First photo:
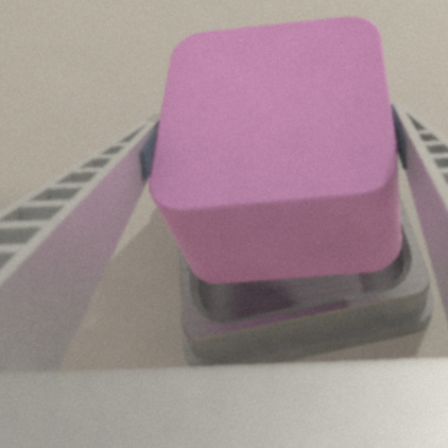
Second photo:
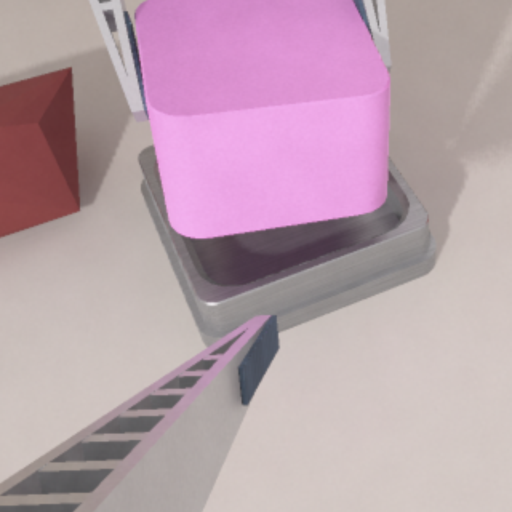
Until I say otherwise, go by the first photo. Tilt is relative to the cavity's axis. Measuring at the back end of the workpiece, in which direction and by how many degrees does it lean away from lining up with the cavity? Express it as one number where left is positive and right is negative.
+5.0°
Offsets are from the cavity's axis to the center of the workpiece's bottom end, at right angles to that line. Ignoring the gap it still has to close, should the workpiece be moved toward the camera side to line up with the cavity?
Yes
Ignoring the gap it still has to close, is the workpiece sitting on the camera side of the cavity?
No
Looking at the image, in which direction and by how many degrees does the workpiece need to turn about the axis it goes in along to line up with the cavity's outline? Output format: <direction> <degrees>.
counterclockwise 10.1
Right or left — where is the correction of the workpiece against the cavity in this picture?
Left
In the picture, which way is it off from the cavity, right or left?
right
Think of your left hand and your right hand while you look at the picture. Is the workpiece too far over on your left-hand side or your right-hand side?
It's too far over on the right-hand side.
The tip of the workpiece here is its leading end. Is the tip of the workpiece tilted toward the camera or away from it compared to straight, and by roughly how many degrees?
Away from the camera, 3.6°
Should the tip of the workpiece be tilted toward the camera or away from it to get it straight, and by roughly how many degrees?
Toward the camera, 3.6°
